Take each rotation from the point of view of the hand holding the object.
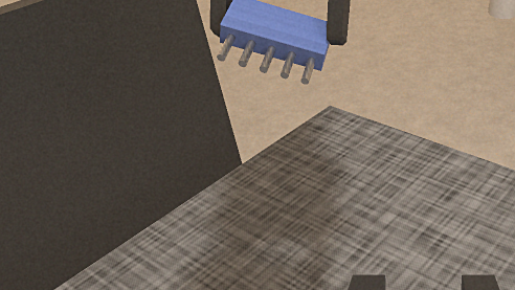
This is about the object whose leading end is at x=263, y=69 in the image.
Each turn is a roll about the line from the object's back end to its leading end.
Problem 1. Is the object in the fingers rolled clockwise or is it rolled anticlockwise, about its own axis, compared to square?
anticlockwise
